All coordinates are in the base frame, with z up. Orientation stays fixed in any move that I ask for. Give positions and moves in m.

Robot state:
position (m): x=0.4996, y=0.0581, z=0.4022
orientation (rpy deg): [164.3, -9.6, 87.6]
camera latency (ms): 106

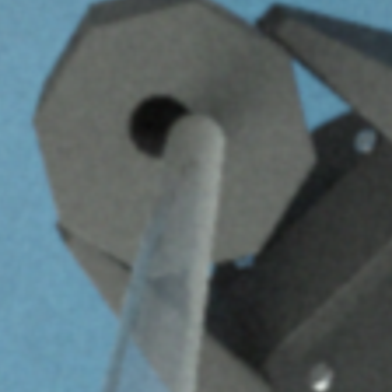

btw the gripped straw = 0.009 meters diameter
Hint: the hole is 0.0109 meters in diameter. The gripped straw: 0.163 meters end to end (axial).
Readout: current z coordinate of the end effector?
0.4022
